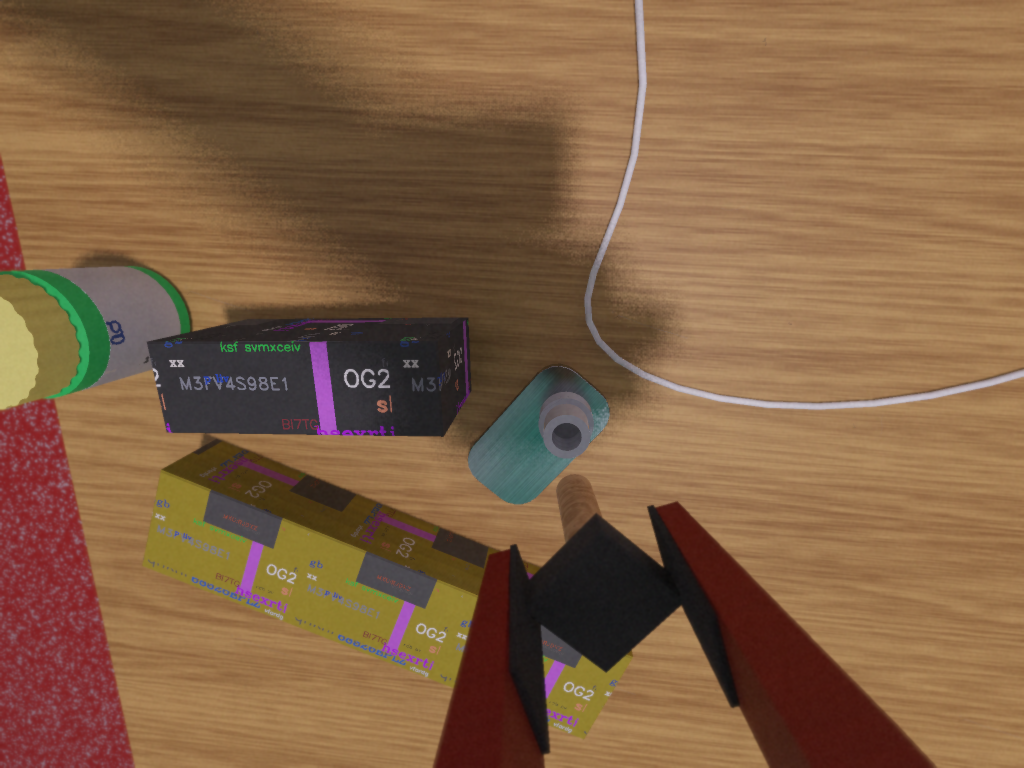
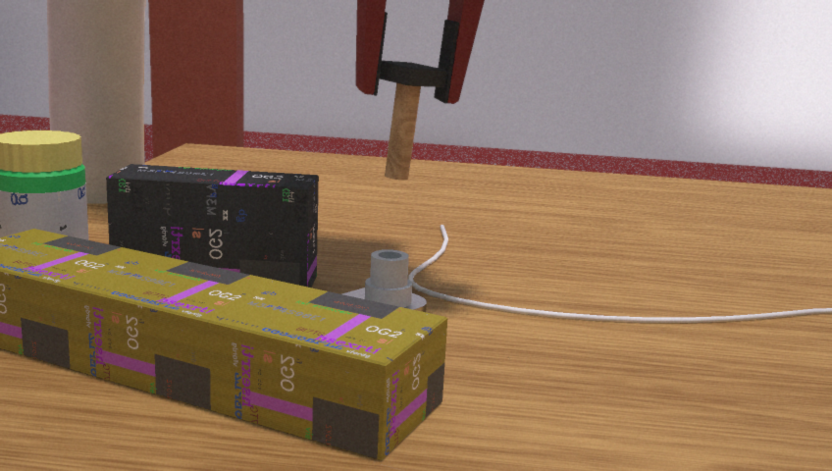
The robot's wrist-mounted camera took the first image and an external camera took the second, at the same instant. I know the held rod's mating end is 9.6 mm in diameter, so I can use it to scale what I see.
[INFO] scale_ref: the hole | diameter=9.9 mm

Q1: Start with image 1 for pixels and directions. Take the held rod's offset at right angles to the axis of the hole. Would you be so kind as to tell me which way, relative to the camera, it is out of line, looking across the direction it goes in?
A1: Away from the camera

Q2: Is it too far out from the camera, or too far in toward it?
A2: Too far out from the camera, 2.2 mm.

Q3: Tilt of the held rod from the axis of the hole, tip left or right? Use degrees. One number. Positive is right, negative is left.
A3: -5

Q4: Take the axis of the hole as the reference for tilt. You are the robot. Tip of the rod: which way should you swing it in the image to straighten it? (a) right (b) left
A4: a
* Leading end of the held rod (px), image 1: x=574, y=490
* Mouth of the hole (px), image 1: x=566, y=437
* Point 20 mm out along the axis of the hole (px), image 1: x=568, y=462
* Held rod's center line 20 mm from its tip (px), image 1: x=584, y=531
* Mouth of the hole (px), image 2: x=389, y=255
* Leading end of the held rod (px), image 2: x=396, y=177
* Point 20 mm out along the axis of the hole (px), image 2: x=392, y=208
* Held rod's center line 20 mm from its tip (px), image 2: x=403, y=127
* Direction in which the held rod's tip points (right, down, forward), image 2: [-0.14, 0.96, 0.26]
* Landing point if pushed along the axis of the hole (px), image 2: x=392, y=256
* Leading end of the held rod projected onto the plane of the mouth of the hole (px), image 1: x=570, y=442

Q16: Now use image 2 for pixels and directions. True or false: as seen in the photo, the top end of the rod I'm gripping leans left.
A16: False

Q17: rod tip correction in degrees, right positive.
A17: 5
